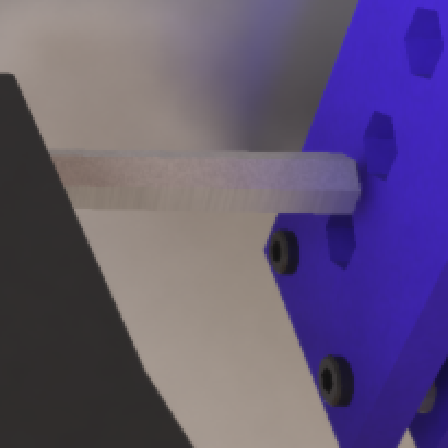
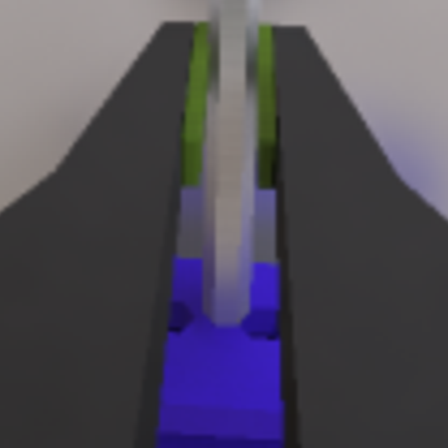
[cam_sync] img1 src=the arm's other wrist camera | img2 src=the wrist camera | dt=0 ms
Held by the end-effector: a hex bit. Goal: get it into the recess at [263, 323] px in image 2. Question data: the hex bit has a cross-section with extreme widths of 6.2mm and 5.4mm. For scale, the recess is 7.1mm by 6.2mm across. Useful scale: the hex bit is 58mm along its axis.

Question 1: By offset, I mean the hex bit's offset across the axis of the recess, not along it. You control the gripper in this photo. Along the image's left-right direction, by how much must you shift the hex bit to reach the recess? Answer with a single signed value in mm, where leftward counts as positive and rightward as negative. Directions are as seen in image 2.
-5 mm

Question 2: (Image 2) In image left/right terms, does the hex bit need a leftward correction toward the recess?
No

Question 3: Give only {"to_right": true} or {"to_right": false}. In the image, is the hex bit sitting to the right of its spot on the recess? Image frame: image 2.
{"to_right": false}

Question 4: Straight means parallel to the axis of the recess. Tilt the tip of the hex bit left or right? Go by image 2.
Left
